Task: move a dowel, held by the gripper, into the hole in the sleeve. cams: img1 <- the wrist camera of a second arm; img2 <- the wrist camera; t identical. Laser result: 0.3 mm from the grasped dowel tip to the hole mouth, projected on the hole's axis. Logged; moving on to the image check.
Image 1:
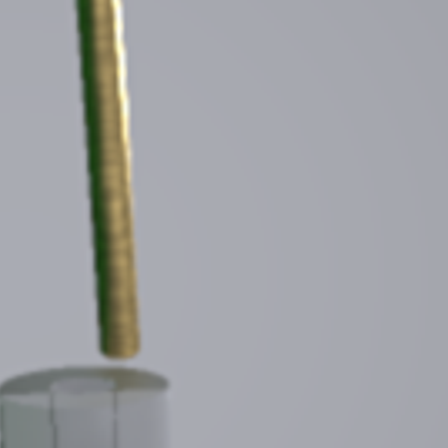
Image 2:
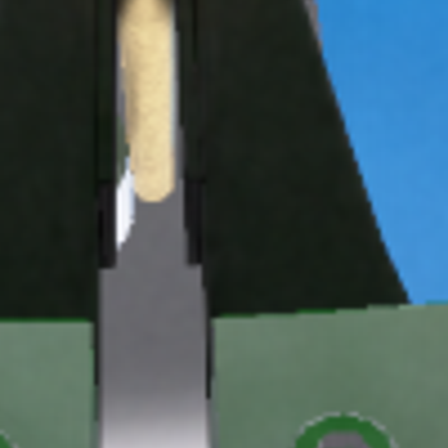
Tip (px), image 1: (120, 356)
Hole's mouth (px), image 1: (83, 385)
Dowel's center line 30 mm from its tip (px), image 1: (100, 49)
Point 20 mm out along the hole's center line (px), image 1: (75, 162)
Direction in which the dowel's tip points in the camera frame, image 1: [0.07, 0.99, 0.15]
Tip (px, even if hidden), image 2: (152, 183)
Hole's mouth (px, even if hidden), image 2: (52, 152)
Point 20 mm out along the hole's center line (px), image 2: (38, 99)
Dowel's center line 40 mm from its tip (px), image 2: (147, 55)
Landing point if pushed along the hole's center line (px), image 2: (152, 184)
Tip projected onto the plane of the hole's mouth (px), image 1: (120, 359)

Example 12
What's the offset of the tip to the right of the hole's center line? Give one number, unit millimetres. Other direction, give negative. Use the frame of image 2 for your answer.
+10.0

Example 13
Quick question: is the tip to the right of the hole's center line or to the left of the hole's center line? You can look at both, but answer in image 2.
Right

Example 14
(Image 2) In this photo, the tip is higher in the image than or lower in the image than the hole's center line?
Lower

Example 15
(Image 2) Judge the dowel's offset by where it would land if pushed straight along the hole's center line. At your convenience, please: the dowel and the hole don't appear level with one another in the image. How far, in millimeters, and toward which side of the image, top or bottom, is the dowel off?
Toward the bottom, 3.6 mm

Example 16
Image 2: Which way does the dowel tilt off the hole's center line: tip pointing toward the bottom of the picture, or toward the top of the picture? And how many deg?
Down, 2°

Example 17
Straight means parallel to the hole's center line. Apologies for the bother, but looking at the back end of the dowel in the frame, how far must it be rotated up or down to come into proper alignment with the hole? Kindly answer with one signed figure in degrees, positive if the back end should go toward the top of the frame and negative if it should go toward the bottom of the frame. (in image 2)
-2°
